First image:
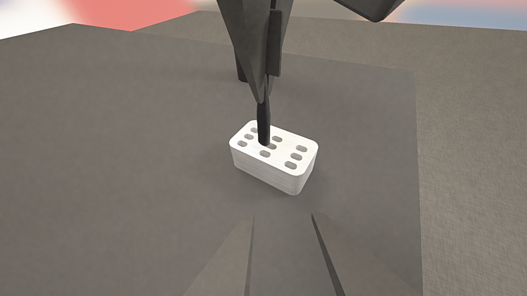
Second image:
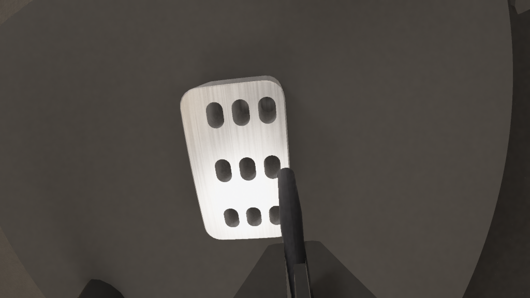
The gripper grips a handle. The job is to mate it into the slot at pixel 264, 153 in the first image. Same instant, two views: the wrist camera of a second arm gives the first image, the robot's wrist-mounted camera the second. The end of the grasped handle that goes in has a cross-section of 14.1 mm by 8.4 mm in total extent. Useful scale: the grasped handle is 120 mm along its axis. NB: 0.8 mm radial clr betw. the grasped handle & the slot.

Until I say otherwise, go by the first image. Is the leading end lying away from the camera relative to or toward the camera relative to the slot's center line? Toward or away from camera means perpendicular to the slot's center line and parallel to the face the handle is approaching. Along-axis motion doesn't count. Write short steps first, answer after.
The first image: leading end at (264, 144), slot at (264, 153)
The second image: leading end at (285, 177), slot at (272, 167)
Let g be the gap along the axis, d the offset away from the first image's camera, and s the offset to the right in the first image
s ≈ -0.2 mm
In the first image it looks 10.3 mm out along the axis: 0.66 g + 0.75 d = 10.3
In the second image it looks 6.8 mm across the axis (right is positive): -0.79 d - 0.62 s = 6.8
Solving: g = 25.2 mm, d = -8.5 mm
Answer: Toward
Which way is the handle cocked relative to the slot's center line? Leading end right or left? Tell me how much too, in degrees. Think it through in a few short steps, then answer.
Leading end at (264, 144)
50 mm back along its center line: (263, 105)
If it were straight, that would be at (262, 105)
The difference has a component of 1.2 px right
At about 1.12 px/mm, that's 1.2 / 1.12 = 1.1 mm
Its rear end leans asin(1.1 / 50) = 1° that way, so its leading end points left
Answer: Left, 1°
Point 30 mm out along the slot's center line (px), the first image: (263, 135)
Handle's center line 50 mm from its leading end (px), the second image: (292, 235)
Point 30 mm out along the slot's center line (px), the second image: (272, 190)
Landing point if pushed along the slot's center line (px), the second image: (283, 159)
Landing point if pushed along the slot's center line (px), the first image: (264, 159)
